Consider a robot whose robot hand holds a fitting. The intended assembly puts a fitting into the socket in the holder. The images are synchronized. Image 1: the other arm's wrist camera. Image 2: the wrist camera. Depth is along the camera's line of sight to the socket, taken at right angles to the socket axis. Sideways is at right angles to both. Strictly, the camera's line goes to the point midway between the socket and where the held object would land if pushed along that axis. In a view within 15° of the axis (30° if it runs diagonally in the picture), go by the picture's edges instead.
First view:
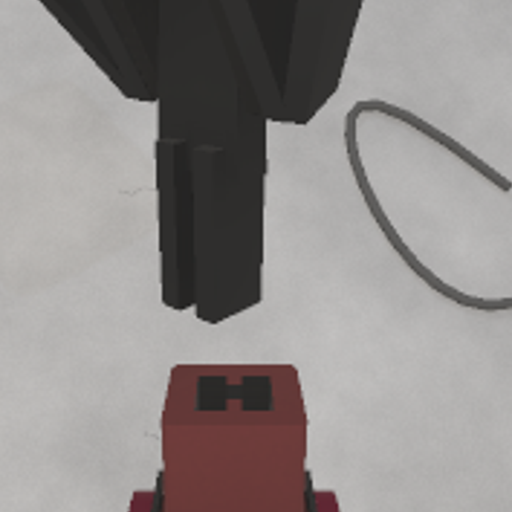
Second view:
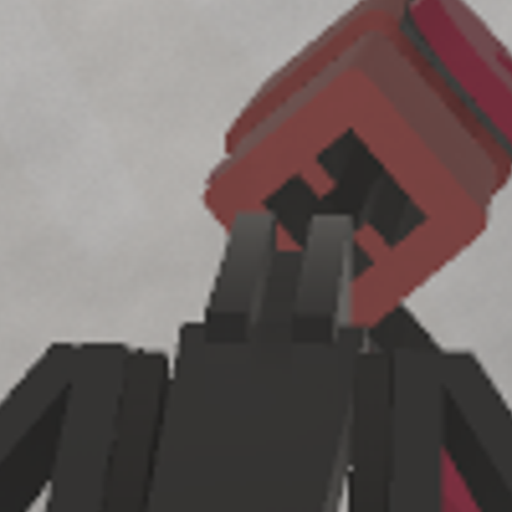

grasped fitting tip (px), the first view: (212, 304)
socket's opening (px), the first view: (234, 392)
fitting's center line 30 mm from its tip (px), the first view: (209, 23)
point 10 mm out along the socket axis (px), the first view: (234, 315)
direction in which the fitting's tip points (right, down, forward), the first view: [-0.01, 0.89, 0.45]
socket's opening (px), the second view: (344, 210)
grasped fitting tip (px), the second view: (293, 267)
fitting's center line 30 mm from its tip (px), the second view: (252, 459)
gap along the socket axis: 11 mm
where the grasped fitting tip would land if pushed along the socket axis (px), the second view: (313, 224)
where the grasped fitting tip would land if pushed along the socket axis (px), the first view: (213, 389)
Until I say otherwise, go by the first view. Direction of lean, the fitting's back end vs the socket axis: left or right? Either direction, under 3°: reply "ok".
ok
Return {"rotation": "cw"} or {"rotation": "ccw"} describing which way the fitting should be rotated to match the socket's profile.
{"rotation": "ccw"}
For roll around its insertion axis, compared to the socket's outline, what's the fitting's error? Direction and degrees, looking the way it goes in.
Clockwise 42°
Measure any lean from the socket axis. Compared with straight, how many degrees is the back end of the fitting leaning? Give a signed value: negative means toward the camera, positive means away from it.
-5°
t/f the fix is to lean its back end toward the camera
false
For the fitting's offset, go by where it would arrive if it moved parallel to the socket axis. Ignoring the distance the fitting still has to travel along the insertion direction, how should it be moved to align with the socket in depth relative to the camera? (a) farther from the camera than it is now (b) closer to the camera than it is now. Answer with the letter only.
b
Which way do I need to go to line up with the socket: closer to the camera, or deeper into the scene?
Closer to the camera.
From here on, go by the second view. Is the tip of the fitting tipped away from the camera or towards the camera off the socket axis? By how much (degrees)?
towards, 2°
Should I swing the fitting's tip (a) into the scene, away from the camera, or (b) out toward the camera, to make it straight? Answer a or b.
a
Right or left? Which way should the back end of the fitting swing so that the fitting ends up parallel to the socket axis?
left
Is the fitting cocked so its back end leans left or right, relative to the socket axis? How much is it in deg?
right, 5°
